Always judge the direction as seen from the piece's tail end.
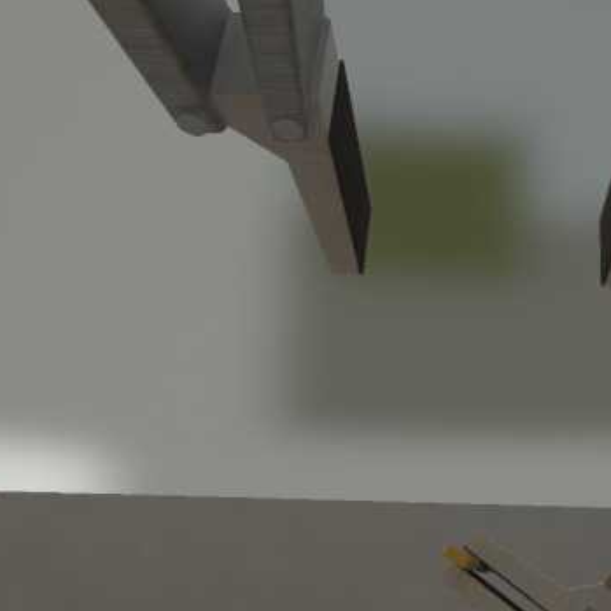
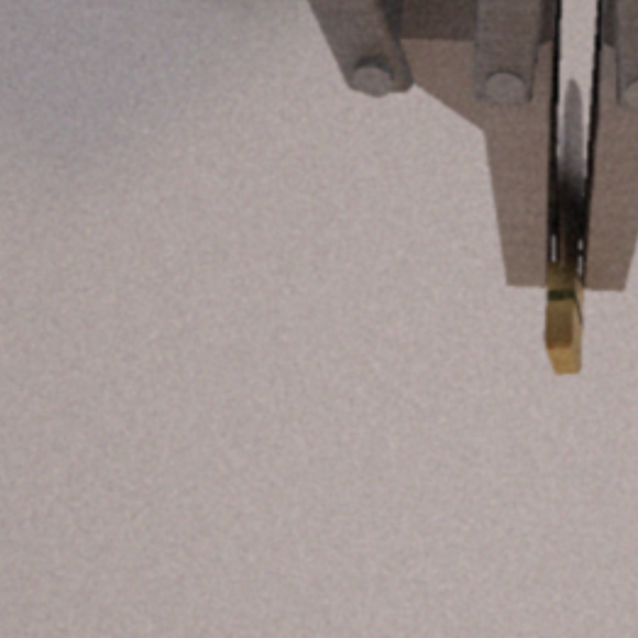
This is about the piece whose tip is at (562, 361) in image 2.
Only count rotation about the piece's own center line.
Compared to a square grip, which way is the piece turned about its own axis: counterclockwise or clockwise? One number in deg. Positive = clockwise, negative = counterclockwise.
+10.7
